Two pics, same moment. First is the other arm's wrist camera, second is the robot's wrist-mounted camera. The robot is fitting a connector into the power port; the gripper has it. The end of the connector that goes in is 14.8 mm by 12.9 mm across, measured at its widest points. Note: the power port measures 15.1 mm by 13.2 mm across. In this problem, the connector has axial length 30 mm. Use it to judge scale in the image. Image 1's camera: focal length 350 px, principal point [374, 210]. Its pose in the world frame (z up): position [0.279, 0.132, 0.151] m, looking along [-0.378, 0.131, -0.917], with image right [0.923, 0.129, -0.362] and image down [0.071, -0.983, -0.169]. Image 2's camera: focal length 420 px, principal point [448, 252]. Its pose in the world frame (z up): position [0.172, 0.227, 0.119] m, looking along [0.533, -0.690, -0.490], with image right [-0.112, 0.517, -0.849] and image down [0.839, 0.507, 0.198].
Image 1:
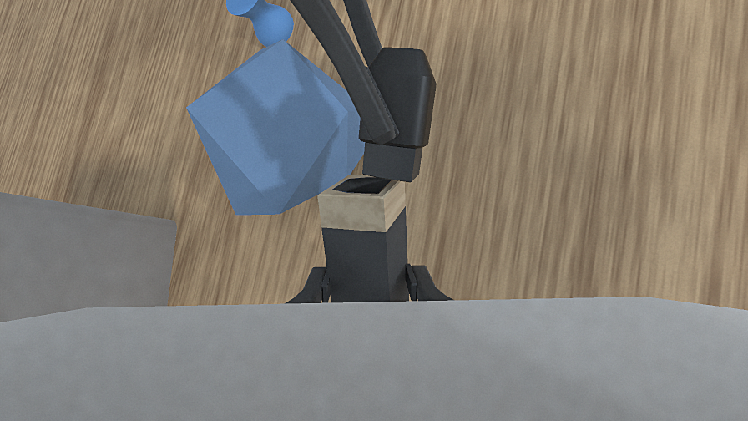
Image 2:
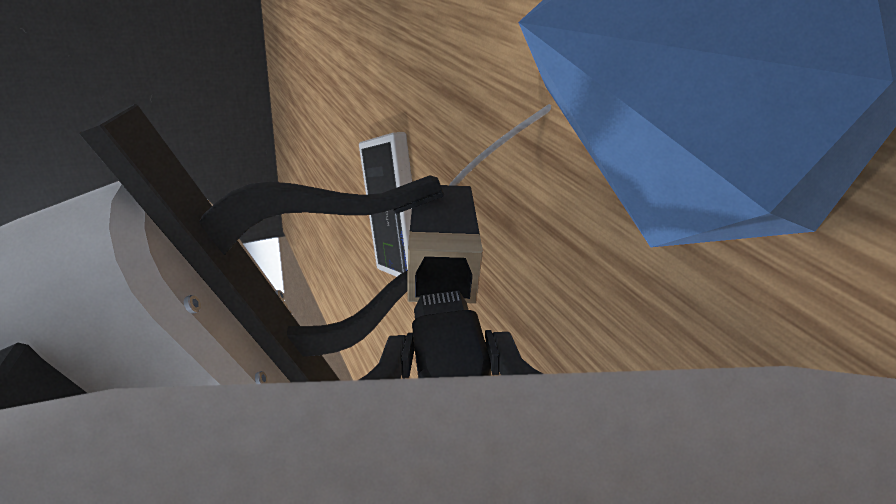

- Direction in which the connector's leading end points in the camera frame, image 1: [-0.10, 0.96, 0.25]
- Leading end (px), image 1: [391, 175]
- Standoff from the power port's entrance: 3.0 mm
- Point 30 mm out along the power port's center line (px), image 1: [354, 67]
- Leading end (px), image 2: [440, 308]
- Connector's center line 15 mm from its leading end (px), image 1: [397, 116]
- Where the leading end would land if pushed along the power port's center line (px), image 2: [440, 301]
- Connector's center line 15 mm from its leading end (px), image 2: [449, 352]
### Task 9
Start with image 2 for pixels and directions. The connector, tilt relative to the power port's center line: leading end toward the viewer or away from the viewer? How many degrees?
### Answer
8° toward
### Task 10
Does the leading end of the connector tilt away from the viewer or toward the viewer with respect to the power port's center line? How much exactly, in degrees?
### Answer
8° toward
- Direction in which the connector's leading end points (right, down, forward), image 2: [-0.16, -0.64, 0.75]
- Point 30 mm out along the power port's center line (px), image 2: [446, 360]
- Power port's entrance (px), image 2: [443, 278]
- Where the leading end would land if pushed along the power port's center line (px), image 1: [391, 186]
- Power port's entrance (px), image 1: [363, 184]
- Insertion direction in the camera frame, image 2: [-0.03, -0.54, 0.84]
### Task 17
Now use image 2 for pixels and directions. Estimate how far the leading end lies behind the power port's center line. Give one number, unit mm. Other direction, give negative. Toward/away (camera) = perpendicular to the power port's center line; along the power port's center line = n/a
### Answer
8.2
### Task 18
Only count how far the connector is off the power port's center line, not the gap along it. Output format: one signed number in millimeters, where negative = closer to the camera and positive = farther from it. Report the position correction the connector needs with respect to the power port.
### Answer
-8.2
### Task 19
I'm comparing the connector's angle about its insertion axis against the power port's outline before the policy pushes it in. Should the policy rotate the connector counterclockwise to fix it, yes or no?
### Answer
No.
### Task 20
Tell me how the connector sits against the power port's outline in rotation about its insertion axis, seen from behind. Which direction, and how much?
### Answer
Counterclockwise, 5 degrees
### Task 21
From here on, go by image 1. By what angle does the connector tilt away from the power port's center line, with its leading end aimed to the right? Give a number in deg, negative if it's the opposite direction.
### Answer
-10
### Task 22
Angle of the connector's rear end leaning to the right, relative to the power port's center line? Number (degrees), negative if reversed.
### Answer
10
